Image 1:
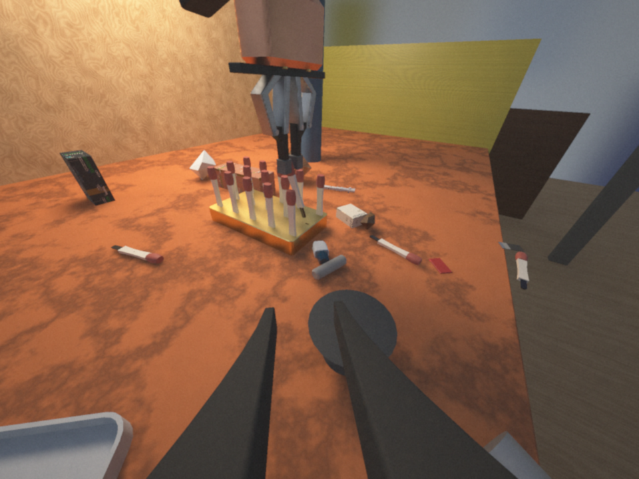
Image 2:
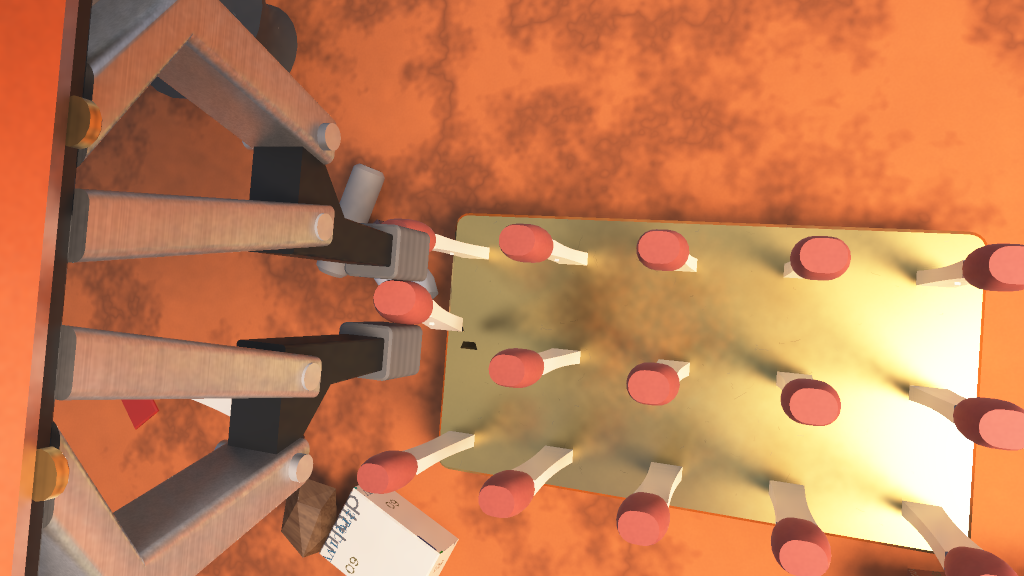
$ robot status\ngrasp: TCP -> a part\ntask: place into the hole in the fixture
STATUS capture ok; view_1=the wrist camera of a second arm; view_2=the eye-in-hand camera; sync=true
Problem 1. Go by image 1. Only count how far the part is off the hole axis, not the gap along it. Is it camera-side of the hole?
Yes.

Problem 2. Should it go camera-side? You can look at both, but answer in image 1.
No.

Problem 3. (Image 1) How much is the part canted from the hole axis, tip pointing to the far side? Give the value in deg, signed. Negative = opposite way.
-1

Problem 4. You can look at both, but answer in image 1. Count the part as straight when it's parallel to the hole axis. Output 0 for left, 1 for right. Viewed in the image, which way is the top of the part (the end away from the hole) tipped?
0

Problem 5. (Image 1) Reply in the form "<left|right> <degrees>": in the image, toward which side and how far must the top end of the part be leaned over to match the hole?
right 15
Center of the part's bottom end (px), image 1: (304, 217)
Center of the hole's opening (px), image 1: (307, 223)
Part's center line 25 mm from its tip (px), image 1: (298, 200)
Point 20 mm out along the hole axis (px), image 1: (307, 210)
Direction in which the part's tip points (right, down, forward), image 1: [0.22, 0.80, 0.56]
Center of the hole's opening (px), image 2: (469, 345)
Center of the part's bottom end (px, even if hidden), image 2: (456, 328)
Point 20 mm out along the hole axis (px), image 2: (444, 348)
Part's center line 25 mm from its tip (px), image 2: (440, 320)
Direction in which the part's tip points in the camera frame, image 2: [0.10, 0.16, 0.98]
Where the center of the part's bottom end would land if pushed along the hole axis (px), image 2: (471, 327)
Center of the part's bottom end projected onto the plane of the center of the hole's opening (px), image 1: (304, 225)

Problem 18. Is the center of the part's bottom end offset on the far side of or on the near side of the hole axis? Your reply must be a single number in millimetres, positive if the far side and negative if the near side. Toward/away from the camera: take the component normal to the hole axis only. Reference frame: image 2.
-1.4
